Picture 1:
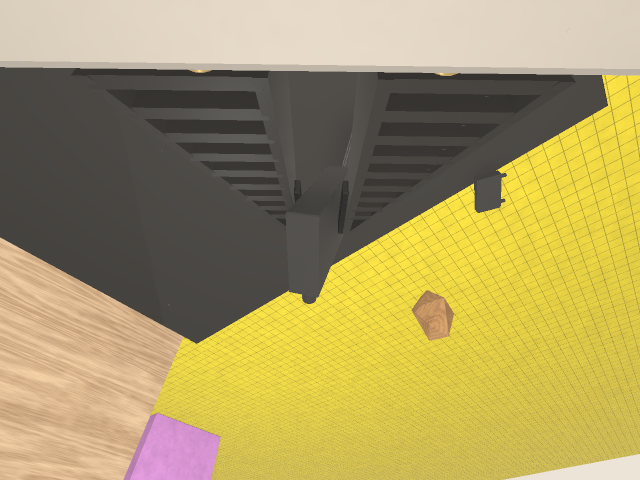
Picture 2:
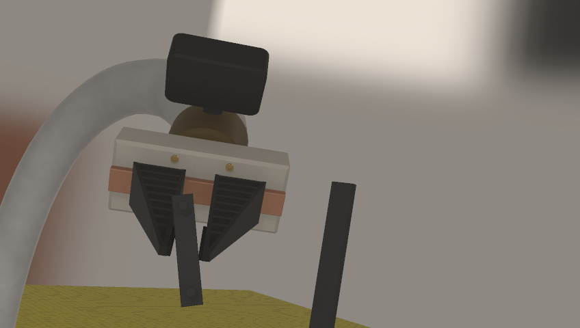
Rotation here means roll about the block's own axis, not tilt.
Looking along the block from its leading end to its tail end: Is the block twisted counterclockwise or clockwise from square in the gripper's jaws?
Counterclockwise

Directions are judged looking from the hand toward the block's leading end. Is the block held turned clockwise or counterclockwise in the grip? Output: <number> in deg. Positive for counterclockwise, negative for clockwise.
-14

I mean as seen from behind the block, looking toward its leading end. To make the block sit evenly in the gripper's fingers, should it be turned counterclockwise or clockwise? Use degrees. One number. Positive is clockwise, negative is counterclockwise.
-14
